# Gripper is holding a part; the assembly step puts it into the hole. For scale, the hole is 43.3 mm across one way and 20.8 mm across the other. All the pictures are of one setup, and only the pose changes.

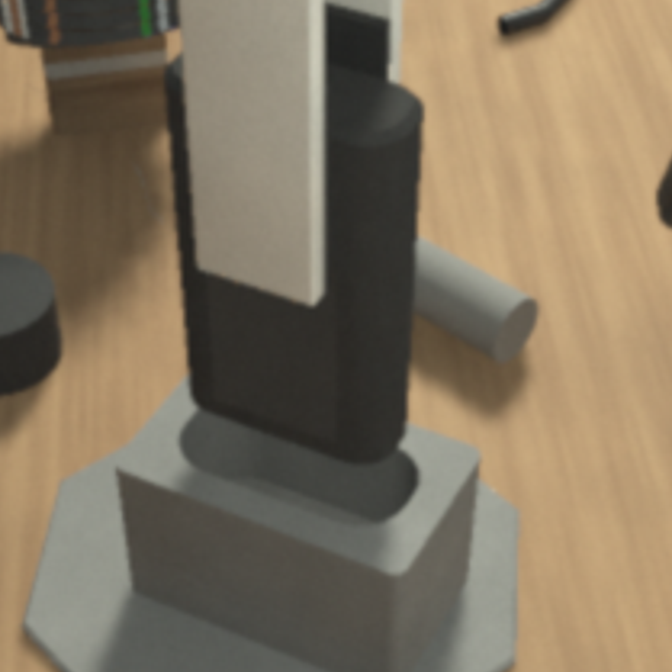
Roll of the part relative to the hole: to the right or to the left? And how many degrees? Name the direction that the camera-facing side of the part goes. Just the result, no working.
0°

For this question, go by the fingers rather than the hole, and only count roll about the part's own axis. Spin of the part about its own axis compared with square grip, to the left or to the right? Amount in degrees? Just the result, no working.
0°

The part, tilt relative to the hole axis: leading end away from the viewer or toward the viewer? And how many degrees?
0°

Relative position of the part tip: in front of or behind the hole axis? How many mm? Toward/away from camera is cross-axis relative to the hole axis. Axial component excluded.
0.0 mm

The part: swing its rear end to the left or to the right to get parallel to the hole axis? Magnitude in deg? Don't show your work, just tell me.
0°

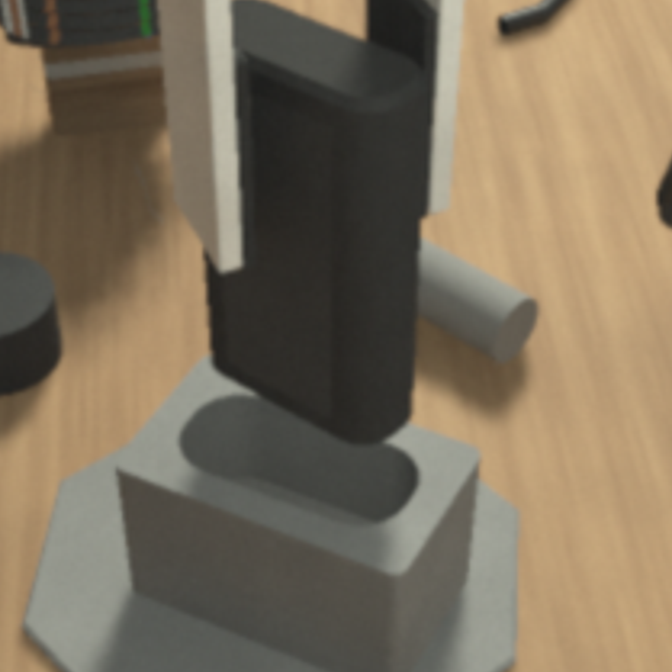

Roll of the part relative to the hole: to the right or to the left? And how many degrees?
12° left

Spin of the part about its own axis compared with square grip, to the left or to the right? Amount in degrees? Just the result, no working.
27° right

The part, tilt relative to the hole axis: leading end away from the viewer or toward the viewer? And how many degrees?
2° toward

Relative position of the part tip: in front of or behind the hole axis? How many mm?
3.9 mm behind

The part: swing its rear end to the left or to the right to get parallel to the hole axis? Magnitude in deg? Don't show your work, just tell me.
0°

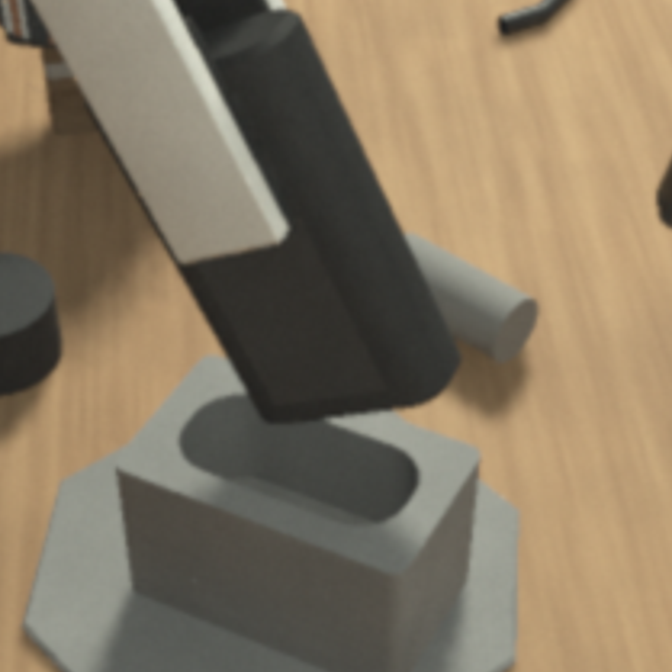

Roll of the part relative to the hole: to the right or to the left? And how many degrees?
4° right

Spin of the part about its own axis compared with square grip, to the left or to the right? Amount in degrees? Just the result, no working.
0°

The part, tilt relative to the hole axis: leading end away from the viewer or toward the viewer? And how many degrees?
13° toward

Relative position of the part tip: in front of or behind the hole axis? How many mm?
1.7 mm behind

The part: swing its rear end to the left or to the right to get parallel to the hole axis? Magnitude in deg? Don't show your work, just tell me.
25° right

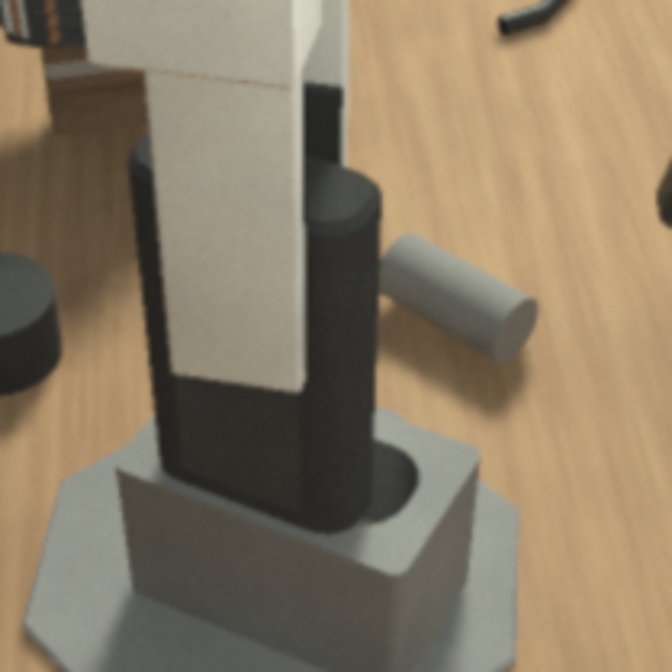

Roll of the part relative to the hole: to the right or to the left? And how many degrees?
0°

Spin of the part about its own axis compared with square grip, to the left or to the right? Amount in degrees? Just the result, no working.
15° left

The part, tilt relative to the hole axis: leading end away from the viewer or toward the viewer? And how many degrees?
0°

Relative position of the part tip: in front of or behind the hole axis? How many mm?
5.8 mm in front

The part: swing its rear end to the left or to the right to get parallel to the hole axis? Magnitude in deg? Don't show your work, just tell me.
0°

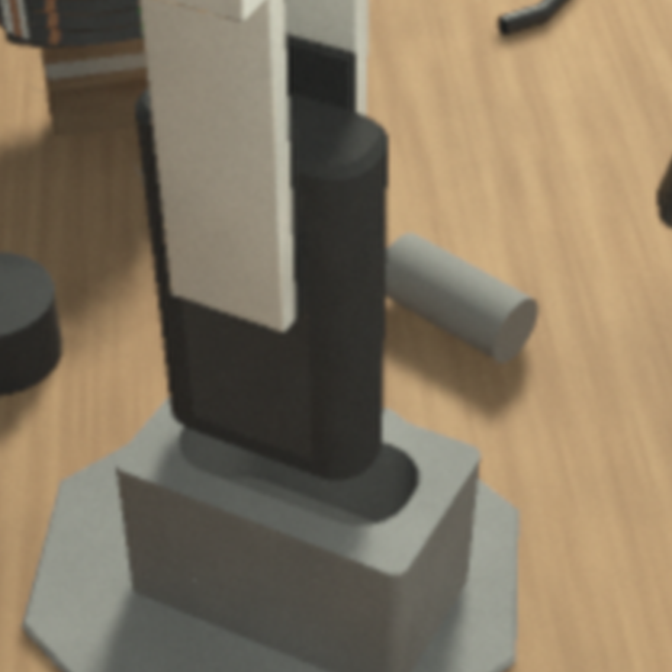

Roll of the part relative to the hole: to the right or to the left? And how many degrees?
0°

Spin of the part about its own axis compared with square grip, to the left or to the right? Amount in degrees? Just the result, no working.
0°

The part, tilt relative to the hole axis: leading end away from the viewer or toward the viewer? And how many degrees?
1° away

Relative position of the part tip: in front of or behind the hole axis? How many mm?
2.3 mm behind

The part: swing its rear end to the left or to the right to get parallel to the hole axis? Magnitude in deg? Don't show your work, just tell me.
1° right

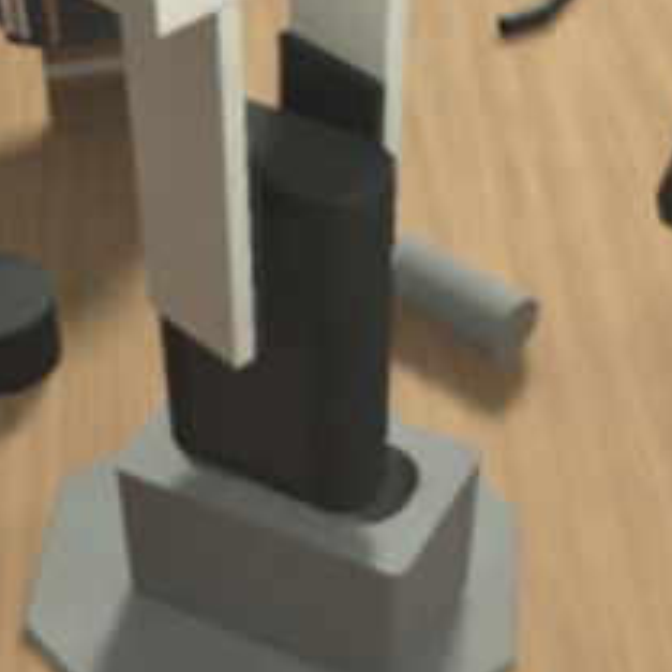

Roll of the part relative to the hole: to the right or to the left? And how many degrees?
3° left

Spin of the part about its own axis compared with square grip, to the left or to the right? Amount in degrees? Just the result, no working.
16° right

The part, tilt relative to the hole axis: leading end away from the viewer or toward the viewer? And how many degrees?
1° away

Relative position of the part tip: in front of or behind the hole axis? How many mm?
7.0 mm in front

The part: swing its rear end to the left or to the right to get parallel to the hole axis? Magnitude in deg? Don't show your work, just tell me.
0°

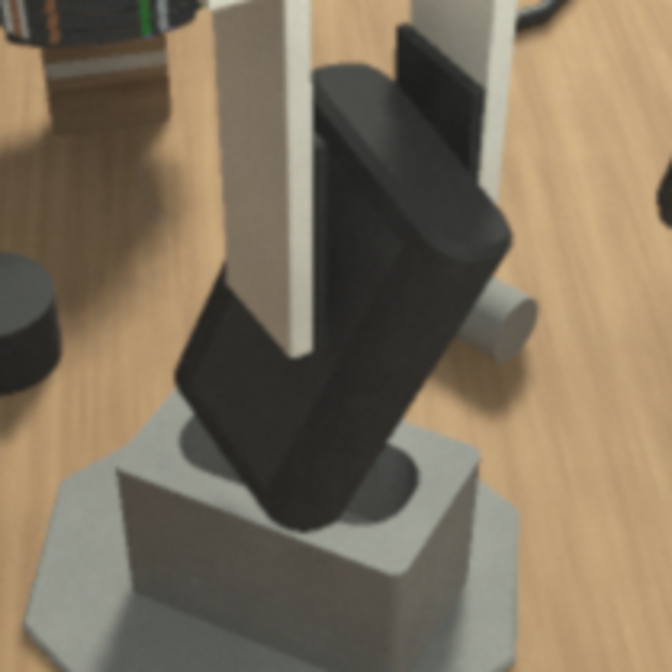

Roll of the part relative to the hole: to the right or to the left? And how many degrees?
26° left

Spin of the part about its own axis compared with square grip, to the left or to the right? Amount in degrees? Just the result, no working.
4° right

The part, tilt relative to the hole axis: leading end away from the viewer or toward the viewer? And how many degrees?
4° away

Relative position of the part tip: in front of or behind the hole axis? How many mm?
9.7 mm in front

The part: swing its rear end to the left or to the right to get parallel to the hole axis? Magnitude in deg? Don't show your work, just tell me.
22° left
